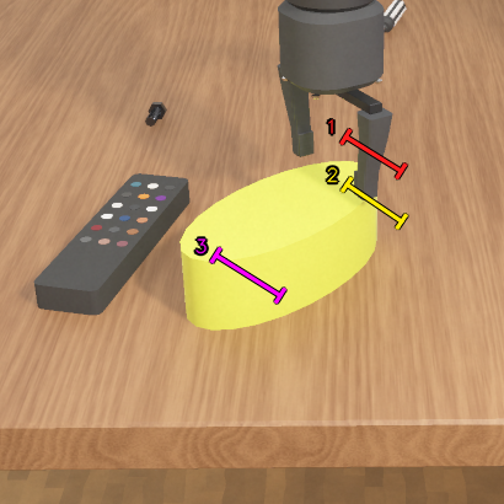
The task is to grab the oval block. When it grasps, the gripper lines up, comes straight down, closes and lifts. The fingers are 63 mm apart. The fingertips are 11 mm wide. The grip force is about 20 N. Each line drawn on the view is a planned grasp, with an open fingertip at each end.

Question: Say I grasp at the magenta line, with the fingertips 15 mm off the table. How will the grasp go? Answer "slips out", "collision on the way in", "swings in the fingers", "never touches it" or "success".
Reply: collision on the way in
